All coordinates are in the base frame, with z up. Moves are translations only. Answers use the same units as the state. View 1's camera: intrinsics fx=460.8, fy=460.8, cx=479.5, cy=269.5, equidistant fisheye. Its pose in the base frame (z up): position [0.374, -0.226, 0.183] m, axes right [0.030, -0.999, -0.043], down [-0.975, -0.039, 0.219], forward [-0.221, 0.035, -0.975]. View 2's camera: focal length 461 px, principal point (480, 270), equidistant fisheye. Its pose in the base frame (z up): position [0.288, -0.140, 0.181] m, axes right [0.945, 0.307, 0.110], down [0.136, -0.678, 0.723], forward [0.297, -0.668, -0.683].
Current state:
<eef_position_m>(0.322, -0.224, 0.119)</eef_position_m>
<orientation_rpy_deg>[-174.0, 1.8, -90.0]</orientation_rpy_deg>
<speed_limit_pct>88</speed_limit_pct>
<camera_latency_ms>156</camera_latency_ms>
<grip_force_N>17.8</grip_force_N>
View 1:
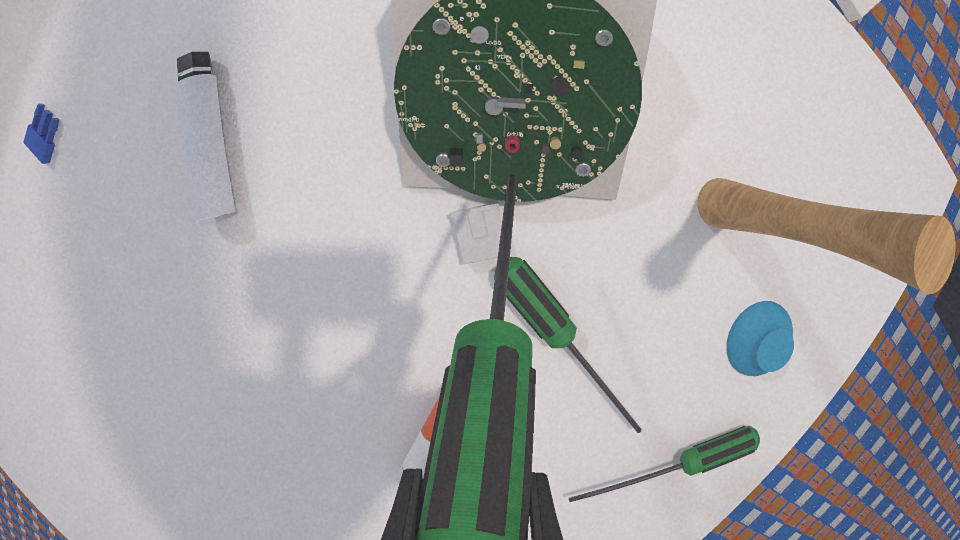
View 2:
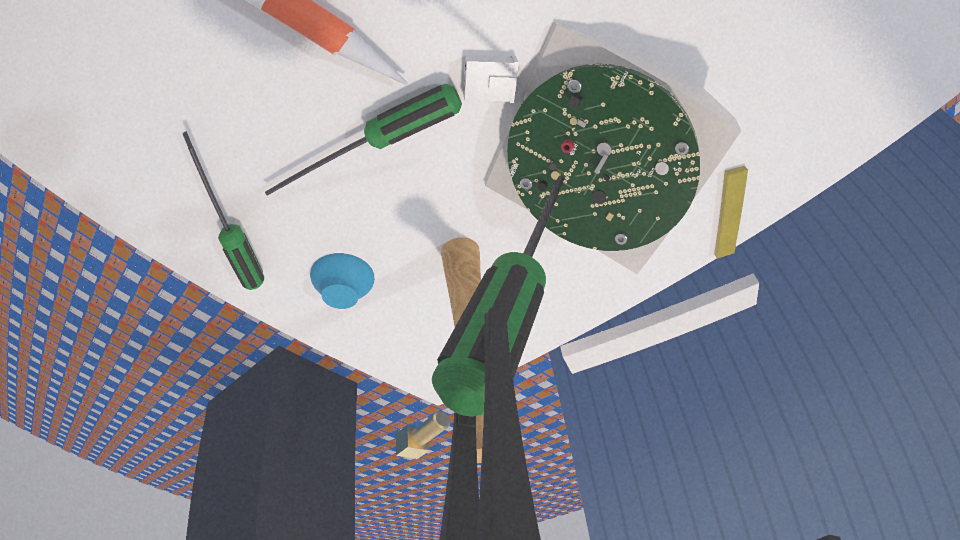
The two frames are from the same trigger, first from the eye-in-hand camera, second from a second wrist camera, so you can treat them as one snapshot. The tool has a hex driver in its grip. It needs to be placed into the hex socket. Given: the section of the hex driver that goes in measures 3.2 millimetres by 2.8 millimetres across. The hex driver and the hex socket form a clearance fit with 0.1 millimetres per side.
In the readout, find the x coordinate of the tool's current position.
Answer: 0.322 m
